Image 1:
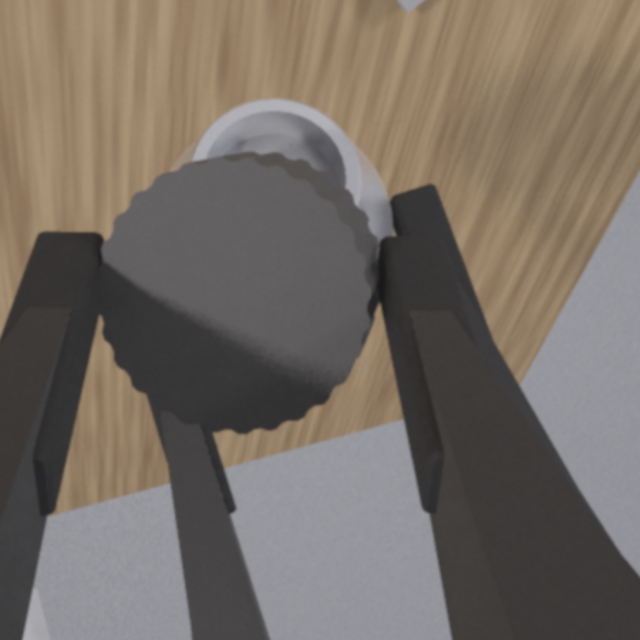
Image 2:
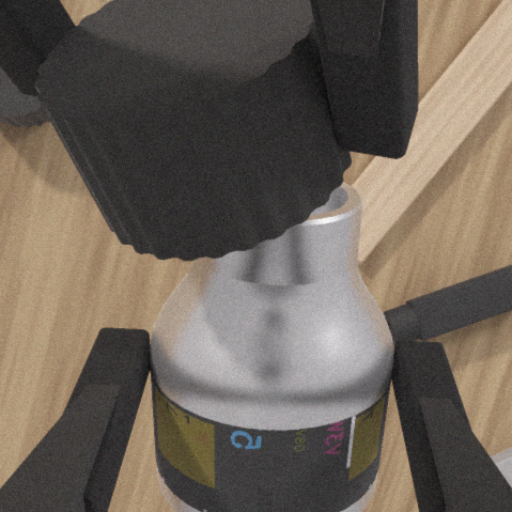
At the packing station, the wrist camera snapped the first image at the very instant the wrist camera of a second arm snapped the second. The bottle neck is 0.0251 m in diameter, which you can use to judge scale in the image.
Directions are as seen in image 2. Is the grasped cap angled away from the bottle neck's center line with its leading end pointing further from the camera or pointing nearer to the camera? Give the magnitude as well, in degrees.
Further, 18°
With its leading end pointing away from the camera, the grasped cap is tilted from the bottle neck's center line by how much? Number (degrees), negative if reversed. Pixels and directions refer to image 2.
18
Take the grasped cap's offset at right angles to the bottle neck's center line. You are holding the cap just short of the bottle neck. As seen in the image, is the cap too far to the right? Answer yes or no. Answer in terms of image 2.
No
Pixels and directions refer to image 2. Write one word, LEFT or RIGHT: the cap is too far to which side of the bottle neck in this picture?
LEFT
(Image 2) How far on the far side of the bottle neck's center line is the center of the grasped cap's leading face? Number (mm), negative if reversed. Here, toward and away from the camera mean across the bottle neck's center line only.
-14.3
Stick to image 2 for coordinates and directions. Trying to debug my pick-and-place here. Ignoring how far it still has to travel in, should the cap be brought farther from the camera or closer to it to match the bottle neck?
Farther
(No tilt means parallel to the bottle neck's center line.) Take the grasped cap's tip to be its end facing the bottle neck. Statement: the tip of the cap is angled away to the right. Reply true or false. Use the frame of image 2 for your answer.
true
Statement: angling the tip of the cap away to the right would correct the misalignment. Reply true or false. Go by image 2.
false
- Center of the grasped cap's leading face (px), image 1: (260, 275)
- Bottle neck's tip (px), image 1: (274, 178)
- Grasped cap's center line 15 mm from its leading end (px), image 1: (236, 294)
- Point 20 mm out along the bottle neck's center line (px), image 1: (274, 125)
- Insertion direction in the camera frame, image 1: [-0.04, 0.21, 0.98]
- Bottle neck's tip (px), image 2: (279, 192)
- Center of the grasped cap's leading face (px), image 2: (226, 171)
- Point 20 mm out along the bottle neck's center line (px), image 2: (285, 45)
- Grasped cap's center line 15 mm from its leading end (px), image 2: (185, 60)
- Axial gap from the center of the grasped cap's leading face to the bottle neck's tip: 7.0 mm
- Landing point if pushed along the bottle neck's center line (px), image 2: (226, 224)
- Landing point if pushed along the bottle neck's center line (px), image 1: (261, 287)
